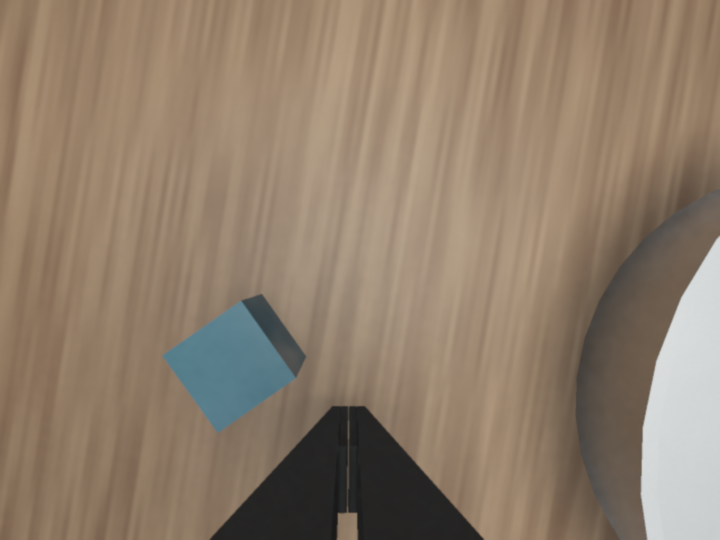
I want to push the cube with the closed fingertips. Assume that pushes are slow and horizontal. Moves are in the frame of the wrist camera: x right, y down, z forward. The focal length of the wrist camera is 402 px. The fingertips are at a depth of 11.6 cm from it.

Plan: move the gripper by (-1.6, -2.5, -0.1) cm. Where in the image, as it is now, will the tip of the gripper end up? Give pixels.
(294, 346)

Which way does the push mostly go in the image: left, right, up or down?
up

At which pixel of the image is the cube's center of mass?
(242, 356)

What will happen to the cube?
It slides, and turns counterclockwise by about 40° (seen from above).

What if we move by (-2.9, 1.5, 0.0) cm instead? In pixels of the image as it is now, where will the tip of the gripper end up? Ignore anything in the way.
(247, 484)
